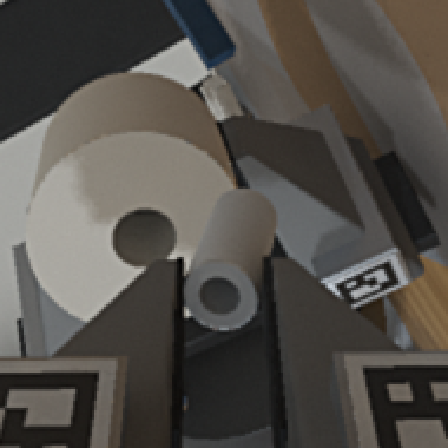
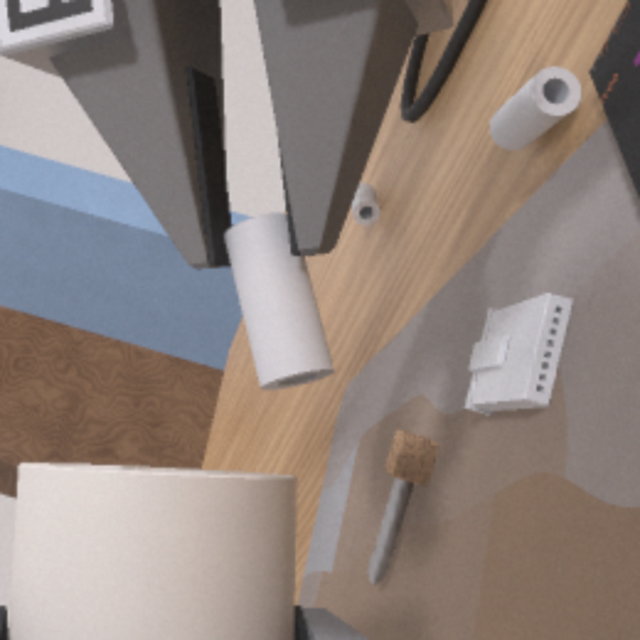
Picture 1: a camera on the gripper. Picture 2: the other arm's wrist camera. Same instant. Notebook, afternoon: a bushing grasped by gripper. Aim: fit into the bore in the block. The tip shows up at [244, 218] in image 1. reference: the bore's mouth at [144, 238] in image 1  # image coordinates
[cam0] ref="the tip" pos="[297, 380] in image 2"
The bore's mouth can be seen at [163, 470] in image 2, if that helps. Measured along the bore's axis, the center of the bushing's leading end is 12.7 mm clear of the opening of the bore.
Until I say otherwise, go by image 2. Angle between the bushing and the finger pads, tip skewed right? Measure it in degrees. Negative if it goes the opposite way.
+11
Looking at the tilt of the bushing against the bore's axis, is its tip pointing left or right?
Right
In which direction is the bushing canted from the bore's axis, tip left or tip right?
Right
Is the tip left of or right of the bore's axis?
Right
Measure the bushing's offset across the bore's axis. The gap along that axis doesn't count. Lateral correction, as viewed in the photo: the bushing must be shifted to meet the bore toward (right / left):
Left
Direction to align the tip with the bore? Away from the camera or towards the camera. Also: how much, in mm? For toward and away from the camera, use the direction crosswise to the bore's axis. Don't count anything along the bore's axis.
3.7 mm towards
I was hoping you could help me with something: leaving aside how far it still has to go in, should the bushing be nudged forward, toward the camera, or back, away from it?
forward
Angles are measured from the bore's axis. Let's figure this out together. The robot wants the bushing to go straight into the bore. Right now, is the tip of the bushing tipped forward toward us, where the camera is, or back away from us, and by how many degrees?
Forward toward us, 6 degrees.
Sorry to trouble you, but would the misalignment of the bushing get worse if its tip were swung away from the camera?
No
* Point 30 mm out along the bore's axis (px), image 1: [149, 346]
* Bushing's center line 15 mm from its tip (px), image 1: [228, 267]
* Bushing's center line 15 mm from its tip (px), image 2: [271, 275]
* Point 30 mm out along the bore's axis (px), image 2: [172, 244]
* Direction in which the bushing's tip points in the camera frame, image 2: [0.20, 0.95, -0.26]
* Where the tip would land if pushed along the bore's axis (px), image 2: [295, 475]
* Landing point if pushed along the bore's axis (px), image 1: [234, 183]
